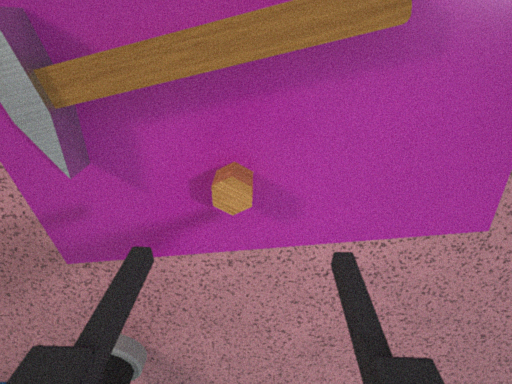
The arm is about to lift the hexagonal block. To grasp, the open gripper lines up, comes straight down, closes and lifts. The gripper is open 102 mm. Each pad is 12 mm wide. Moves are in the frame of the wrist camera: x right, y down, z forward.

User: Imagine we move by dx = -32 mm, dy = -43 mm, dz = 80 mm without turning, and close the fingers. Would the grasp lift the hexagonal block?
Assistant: Yes.

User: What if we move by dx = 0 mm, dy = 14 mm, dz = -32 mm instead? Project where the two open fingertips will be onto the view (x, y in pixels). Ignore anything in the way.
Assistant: (128, 298) and (350, 305)

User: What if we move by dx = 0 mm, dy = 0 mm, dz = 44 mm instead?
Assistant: (175, 240) and (315, 243)

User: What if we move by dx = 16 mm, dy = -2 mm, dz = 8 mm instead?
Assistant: (184, 247) and (354, 251)

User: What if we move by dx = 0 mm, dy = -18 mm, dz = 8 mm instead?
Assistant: (158, 221) and (328, 225)

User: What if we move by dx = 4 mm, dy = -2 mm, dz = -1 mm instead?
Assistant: (160, 249) and (338, 254)

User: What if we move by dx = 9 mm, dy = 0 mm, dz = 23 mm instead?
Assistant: (179, 245) and (335, 249)

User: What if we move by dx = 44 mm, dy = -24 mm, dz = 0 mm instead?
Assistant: (230, 212) and (409, 216)

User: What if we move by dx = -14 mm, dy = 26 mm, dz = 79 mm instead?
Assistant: (171, 263) and (290, 266)
